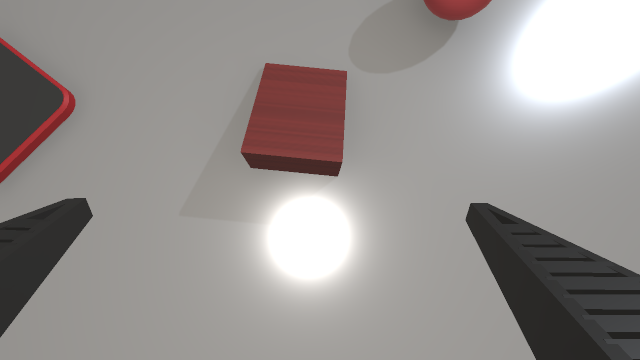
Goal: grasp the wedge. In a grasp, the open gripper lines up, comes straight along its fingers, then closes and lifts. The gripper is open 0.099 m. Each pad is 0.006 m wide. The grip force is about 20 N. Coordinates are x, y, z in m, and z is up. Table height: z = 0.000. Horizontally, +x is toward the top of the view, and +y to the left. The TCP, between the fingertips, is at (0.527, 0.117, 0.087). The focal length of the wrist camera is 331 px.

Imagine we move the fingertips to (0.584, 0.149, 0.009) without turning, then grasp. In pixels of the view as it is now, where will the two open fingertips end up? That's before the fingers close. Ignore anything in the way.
(140, 123) and (328, 126)

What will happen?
A finger hits the wedge on the way in.

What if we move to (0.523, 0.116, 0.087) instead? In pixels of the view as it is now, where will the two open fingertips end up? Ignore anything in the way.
(87, 222) and (470, 226)

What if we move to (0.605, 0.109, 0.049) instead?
(195, 41) and (424, 46)

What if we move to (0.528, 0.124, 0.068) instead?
(106, 211) and (417, 215)
